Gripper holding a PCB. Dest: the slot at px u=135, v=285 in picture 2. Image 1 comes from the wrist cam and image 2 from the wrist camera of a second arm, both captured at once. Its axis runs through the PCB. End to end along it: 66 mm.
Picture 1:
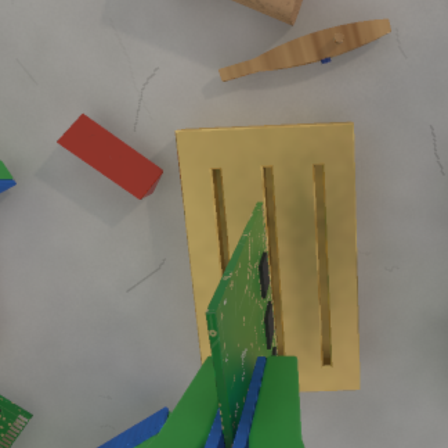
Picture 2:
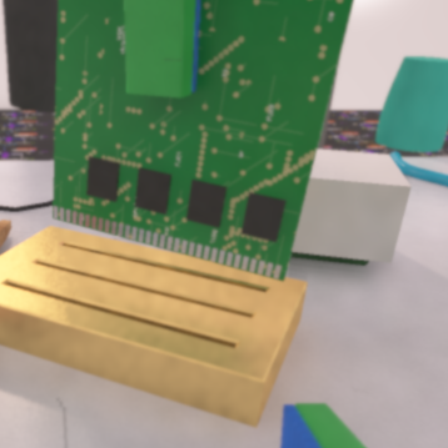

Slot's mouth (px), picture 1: (274, 273)
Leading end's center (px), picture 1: (271, 310)
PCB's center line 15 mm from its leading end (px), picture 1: (265, 336)
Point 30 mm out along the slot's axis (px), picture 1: (263, 311)
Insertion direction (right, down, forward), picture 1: [0.00, -0.26, 0.97]
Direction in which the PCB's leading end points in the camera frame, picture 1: [-0.01, -0.32, 0.95]
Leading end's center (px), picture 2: (160, 247)
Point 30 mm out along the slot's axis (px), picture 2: (139, 181)
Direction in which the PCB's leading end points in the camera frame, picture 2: [-0.08, 0.88, 0.47]
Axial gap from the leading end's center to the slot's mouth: 13.3 mm
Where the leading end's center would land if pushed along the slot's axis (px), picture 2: (158, 291)
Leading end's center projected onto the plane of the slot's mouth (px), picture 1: (275, 293)
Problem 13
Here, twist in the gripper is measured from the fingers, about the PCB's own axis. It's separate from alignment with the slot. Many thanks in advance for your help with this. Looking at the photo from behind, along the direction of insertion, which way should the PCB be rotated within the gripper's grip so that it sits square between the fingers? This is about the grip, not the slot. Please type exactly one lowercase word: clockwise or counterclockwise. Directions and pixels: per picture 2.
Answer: clockwise
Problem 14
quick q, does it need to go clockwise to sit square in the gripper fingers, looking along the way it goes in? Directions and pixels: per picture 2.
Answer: yes
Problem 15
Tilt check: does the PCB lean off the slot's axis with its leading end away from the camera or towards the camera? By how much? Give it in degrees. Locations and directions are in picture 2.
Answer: 1° away
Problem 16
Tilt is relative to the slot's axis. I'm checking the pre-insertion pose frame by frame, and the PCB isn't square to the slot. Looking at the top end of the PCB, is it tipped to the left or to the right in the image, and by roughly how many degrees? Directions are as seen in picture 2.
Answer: To the right, about 3°
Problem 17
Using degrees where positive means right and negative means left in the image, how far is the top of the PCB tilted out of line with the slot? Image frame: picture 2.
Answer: 3°
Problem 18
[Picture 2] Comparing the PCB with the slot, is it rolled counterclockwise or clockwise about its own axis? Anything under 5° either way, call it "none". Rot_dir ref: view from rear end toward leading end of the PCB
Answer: none
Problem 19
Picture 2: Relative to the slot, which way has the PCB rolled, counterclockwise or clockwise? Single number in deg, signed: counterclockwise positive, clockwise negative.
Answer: +1
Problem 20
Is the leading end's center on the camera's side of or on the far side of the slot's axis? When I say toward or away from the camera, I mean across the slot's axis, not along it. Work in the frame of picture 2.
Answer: Camera's side
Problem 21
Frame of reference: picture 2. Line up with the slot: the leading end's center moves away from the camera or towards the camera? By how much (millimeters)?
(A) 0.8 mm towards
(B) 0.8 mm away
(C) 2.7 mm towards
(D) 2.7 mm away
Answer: D
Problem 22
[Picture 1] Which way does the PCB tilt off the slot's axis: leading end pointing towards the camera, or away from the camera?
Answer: Towards
